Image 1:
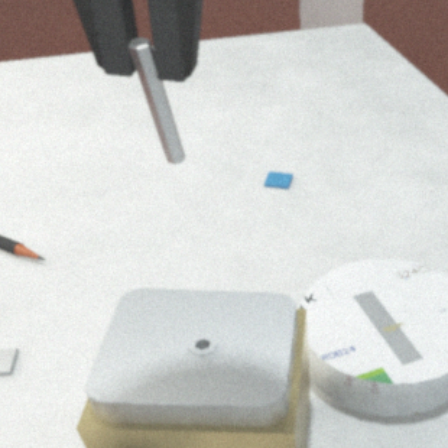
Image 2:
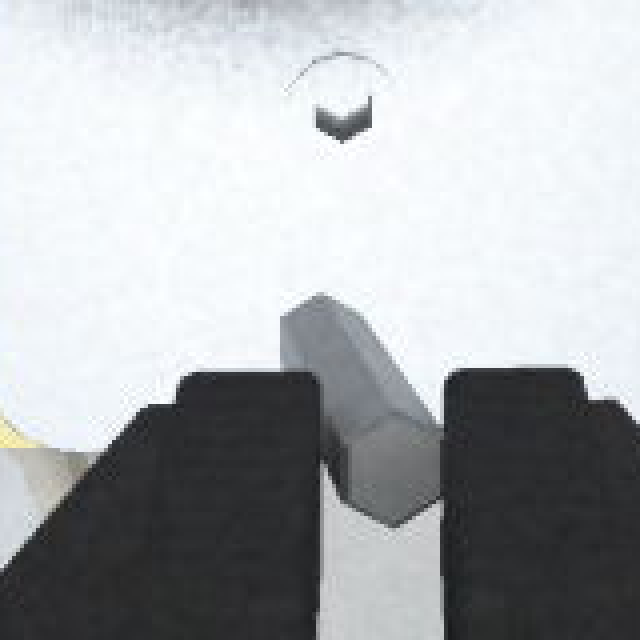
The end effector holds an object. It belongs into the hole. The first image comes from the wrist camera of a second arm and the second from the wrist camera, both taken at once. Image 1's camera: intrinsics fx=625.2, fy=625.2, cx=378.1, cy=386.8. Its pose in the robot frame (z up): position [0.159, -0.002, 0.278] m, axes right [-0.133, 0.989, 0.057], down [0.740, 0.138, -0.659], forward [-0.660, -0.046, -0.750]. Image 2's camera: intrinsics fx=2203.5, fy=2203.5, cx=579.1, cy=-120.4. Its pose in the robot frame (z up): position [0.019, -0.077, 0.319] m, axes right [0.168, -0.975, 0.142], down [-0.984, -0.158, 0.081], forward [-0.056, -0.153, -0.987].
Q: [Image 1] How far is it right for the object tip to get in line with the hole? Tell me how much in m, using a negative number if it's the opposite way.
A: -0.004
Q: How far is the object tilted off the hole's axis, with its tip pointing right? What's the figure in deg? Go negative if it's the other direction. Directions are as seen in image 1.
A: 6
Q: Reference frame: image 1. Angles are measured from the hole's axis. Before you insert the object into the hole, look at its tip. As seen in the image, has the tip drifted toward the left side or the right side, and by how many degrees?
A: The right side, 6 degrees
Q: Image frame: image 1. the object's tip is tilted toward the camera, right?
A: no
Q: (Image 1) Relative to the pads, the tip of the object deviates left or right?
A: Right
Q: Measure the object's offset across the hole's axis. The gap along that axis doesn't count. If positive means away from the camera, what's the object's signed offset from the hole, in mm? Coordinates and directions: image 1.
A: -2 mm
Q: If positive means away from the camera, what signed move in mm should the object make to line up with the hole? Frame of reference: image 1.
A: +2 mm
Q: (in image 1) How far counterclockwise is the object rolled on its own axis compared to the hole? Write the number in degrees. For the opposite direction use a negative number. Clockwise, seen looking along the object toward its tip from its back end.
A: 1
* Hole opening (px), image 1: [202, 344]
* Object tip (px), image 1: [176, 160]
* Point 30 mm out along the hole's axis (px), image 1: [191, 290]
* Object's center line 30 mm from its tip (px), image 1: [147, 69]
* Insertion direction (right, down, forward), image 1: [-0.06, 0.66, 0.75]
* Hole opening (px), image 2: [342, 111]
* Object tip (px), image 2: [320, 337]
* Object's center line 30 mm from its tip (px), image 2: [376, 436]
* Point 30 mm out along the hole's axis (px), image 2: [354, 169]
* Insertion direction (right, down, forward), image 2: [-0.14, -0.08, 0.99]
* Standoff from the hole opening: 0.086 m
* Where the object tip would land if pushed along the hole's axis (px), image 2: [299, 109]
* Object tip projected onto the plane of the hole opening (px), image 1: [213, 345]
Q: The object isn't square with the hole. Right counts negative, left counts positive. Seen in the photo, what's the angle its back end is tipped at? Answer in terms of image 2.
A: -5°
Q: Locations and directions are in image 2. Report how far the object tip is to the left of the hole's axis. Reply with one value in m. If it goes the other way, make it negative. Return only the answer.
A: 0.005
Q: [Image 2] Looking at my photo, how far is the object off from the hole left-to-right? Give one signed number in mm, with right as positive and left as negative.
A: -5 mm
